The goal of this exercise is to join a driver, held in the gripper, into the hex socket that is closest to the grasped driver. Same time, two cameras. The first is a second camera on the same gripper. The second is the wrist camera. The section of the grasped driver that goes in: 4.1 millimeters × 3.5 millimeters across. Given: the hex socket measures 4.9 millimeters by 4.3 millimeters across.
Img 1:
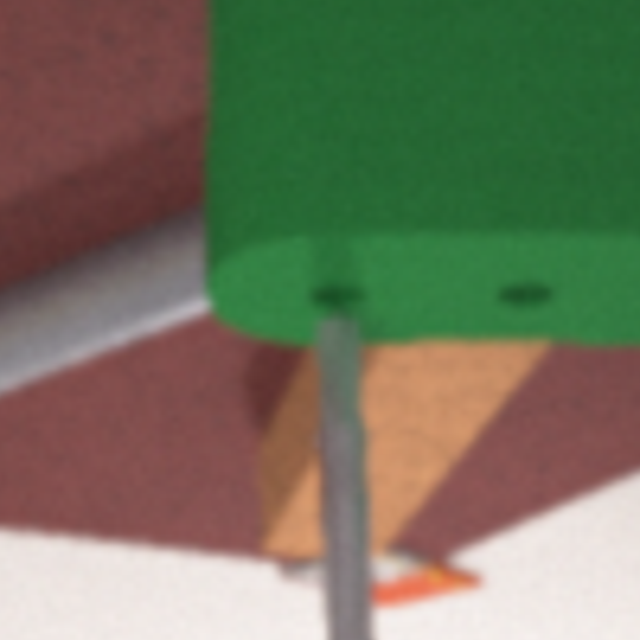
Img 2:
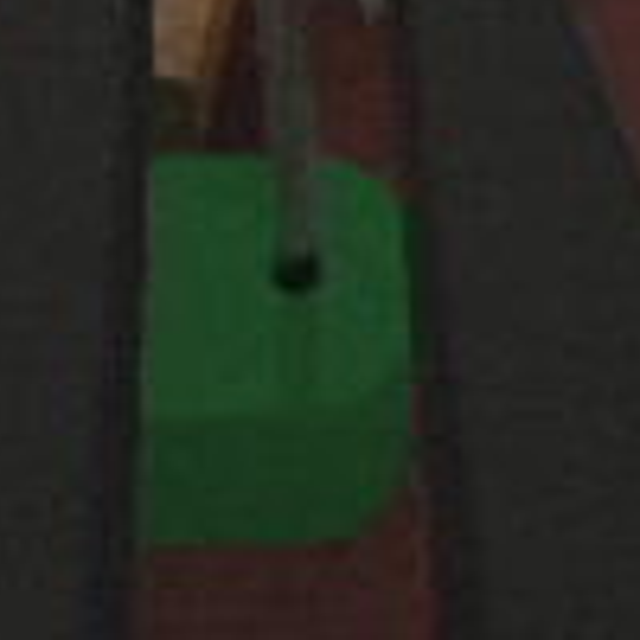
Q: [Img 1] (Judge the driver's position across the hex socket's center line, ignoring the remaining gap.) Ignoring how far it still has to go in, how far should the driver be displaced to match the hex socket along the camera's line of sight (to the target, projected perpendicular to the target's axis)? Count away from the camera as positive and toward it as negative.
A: -2 mm
